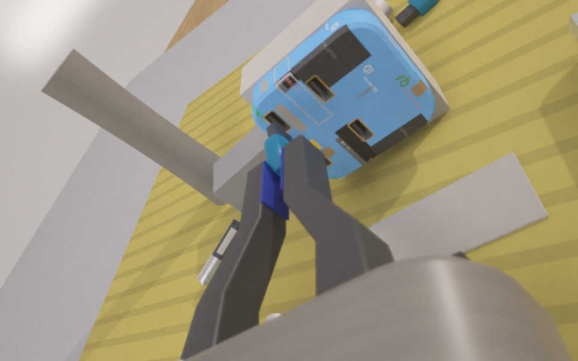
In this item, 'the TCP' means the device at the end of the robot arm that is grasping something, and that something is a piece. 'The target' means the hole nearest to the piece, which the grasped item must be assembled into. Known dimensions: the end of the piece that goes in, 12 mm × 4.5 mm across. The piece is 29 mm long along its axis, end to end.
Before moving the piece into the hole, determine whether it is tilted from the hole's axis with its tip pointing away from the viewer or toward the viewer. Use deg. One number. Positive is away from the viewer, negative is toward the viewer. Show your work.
Tip at (279, 132)
10 mm back along its center line: (282, 145)
If it were straight, that would be at (279, 146)
The difference has a component of 0.7 px toward the viewer
At about 1.86 px/mm, that's 0.7 / 1.86 = 0.4 mm
Its tail end leans asin(0.4 / 10) = 2° that way, so its tip points away from the viewer
=> +2
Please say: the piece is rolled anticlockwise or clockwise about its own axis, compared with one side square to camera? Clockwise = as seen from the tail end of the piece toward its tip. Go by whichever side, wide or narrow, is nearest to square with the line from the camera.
Anticlockwise
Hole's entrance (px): (277, 122)
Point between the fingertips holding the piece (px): (285, 164)
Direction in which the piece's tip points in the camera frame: [-0.15, -0.65, 0.74]
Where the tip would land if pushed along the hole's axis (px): (279, 123)
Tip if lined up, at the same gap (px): (277, 131)
